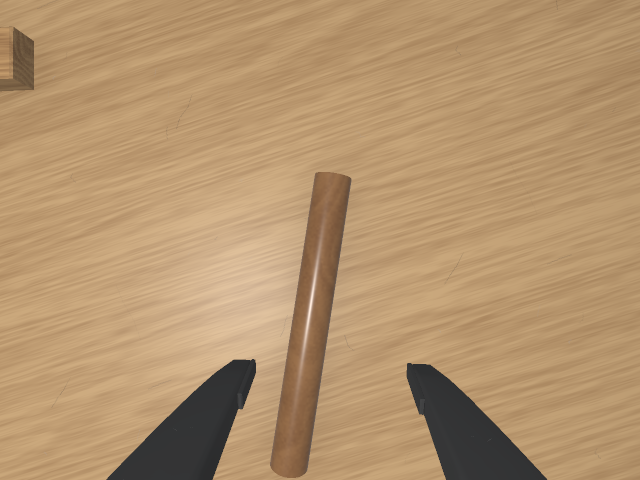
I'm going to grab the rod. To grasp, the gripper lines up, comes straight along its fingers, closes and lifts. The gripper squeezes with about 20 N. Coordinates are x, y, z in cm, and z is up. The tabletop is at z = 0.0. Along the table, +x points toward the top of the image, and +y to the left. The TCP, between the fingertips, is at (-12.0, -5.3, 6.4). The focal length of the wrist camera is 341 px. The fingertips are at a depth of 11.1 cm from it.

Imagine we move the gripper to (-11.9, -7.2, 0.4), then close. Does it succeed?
No
